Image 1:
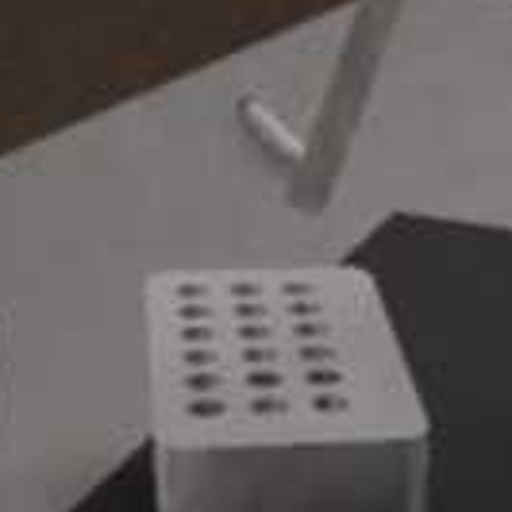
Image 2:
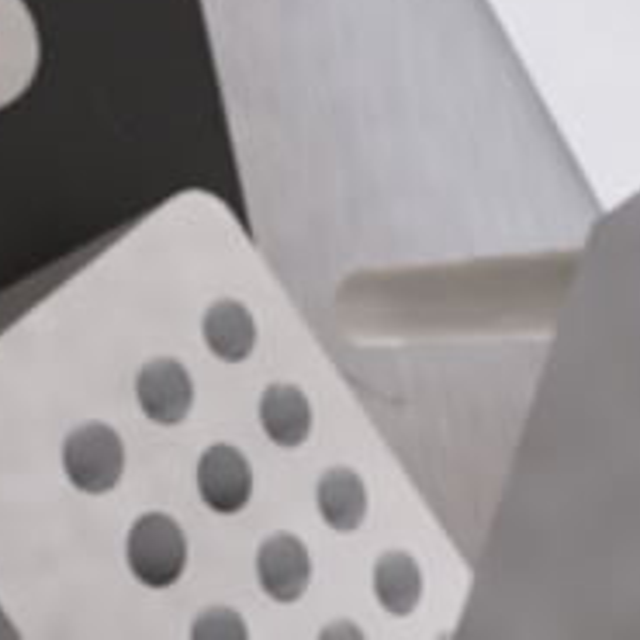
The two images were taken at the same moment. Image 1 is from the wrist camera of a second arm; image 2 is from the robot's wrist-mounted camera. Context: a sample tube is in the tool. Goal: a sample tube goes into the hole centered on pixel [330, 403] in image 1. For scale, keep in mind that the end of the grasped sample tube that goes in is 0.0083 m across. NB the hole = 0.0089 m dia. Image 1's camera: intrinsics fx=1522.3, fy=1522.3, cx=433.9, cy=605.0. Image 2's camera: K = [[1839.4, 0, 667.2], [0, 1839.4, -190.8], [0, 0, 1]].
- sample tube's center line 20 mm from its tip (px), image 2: [450, 300]
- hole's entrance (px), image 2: [93, 456]
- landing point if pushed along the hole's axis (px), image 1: [304, 407]
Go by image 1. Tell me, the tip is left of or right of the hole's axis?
left
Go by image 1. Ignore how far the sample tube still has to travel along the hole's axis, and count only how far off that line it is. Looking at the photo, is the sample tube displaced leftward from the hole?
Yes
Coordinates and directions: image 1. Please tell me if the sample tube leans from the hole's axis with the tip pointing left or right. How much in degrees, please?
left, 21 deg
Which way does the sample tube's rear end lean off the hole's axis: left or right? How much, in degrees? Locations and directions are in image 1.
right, 21 deg
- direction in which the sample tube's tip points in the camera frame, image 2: [-0.58, 0.24, 0.78]
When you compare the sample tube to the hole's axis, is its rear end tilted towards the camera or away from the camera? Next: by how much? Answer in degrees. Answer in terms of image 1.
away, 6 deg
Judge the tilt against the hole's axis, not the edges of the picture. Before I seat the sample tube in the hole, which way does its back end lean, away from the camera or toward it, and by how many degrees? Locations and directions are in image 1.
Away from the camera, by 6 degrees.
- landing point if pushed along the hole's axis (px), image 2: [120, 418]
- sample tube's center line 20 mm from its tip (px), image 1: [338, 115]
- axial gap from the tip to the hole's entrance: 46 mm
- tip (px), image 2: [363, 306]
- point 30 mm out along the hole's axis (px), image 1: [330, 276]
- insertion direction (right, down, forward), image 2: [-0.75, 0.44, 0.49]
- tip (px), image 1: [303, 208]
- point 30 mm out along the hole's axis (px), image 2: [250, 386]
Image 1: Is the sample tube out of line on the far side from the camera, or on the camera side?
On the camera side, 2 mm.
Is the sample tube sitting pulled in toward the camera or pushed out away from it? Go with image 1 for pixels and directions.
Pulled in toward the camera, 2 mm.
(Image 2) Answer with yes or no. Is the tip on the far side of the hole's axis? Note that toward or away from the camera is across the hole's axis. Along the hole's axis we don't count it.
yes
